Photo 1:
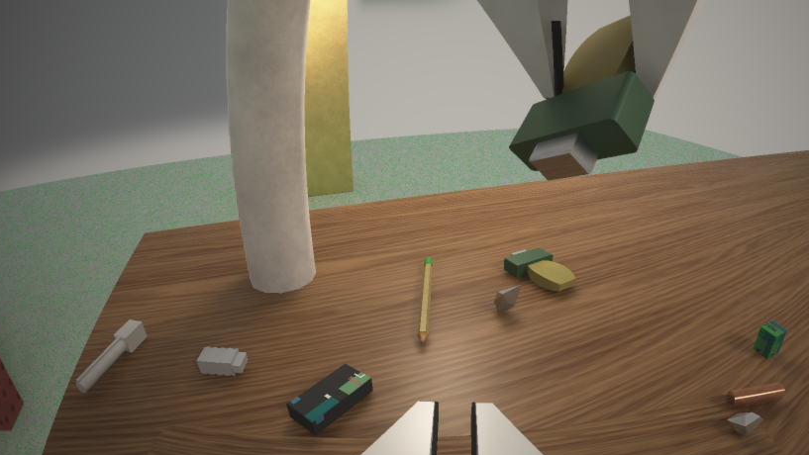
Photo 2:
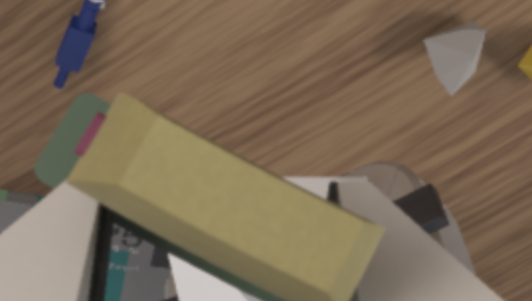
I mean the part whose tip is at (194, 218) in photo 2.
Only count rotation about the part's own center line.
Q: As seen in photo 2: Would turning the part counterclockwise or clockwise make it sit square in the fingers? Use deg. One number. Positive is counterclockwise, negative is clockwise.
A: 27
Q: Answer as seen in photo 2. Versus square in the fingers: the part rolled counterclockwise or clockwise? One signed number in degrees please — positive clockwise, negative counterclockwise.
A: 27
